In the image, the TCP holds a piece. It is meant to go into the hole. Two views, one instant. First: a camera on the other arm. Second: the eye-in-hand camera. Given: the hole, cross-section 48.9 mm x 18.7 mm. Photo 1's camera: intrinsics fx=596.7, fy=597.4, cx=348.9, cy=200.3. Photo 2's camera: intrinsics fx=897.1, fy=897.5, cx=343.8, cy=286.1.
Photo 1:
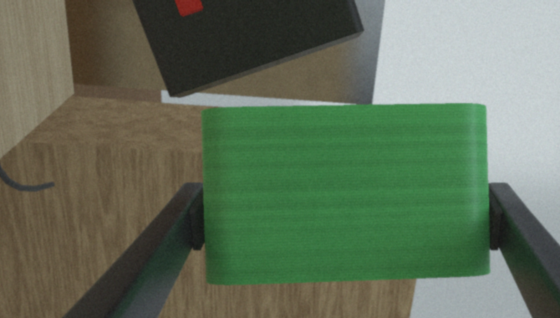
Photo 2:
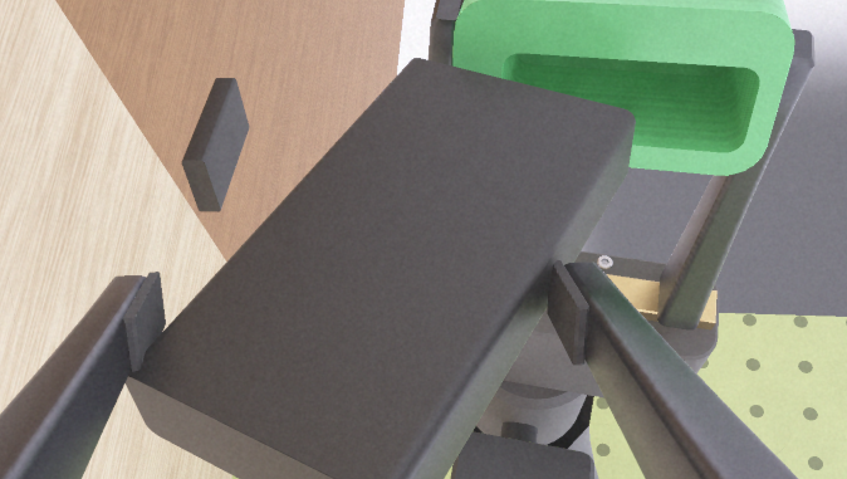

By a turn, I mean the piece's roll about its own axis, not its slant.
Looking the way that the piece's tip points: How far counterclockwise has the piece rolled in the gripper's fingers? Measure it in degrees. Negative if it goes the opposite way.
5
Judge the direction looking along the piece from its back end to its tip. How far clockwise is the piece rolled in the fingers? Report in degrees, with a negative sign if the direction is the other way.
-5
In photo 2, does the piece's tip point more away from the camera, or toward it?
away
